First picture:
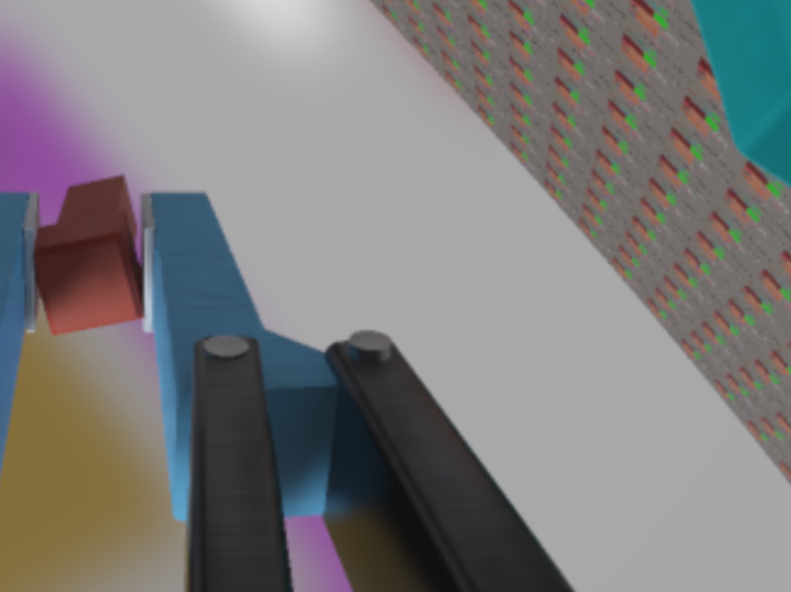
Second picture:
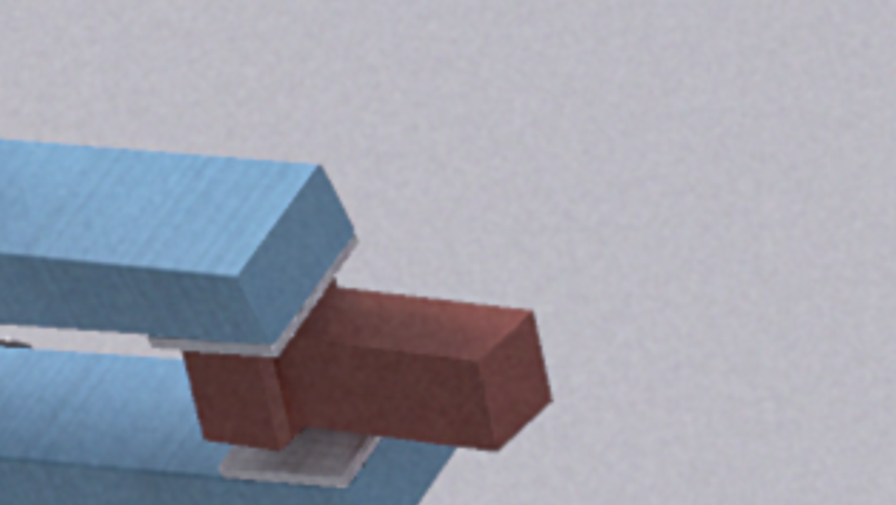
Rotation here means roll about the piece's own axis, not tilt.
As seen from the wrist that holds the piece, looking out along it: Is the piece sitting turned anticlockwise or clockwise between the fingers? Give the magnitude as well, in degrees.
anticlockwise, 14 degrees
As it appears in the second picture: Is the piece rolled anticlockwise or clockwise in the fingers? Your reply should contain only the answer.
clockwise
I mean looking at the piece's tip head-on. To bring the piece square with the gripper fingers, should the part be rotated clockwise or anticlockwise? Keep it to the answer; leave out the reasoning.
anticlockwise
